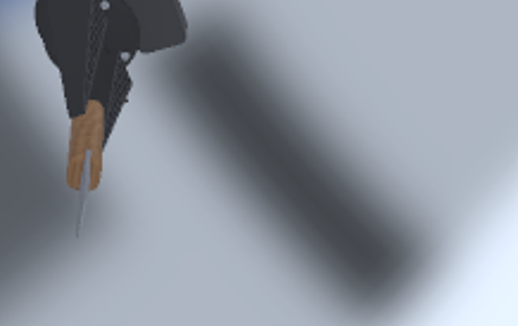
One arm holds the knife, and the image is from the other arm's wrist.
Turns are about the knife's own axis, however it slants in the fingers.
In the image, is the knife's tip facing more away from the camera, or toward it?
toward
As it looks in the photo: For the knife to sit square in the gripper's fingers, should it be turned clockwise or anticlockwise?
anticlockwise
